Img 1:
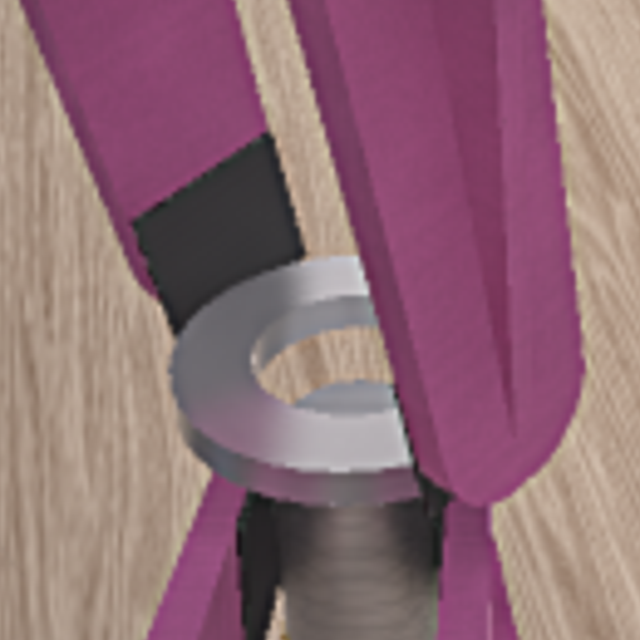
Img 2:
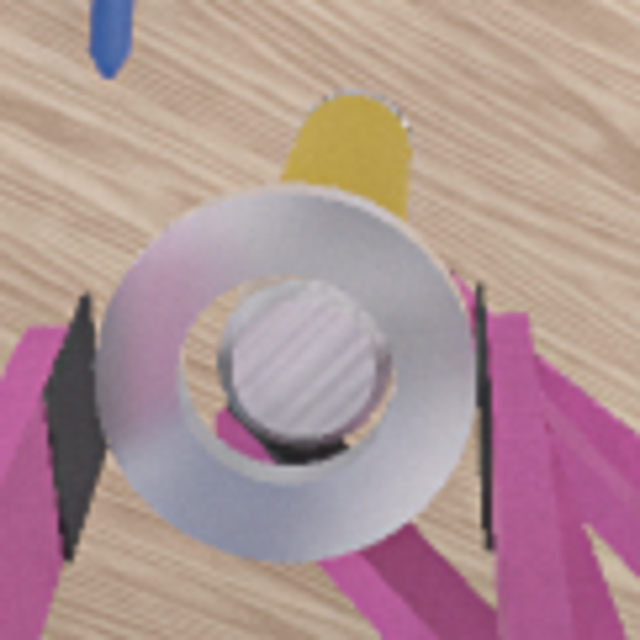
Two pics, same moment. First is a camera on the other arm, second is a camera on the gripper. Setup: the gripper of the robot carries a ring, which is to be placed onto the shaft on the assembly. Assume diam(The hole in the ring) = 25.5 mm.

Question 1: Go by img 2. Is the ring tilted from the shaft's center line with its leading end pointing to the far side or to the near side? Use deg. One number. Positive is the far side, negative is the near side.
0

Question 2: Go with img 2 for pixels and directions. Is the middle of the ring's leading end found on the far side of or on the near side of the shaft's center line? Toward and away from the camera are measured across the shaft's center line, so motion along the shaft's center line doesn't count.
Near side
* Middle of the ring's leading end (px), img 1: x=359, y=385
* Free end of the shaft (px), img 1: x=354, y=423
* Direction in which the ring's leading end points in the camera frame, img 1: [0.00, 0.88, 0.47]
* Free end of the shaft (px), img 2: x=303, y=369
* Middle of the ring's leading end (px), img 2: x=289, y=365
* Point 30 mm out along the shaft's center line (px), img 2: x=279, y=472
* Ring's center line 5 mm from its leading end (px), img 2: x=285, y=379
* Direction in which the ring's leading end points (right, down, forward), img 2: [0.01, -0.12, 0.99]
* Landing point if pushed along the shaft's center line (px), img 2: x=292, y=353
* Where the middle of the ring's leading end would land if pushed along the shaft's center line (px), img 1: x=360, y=411
